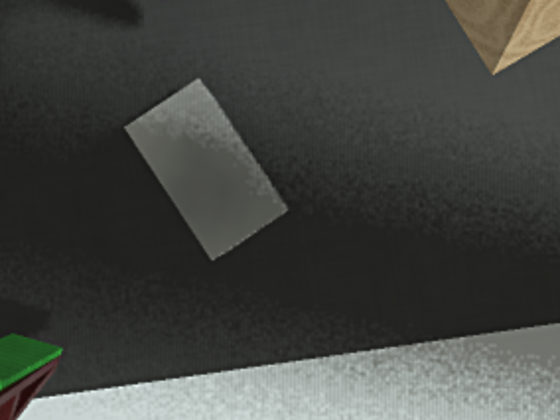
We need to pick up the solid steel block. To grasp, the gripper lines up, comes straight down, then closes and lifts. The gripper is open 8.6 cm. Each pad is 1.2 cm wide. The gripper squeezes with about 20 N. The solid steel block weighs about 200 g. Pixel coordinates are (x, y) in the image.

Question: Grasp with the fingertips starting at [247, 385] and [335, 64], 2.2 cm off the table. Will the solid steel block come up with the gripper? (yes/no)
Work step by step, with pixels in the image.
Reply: Way in: clear.
The fingers overlap it by 0.6 cm from their tips.
They meet a corner or a slope.
That's too steep for friction to hold.
Answer: no
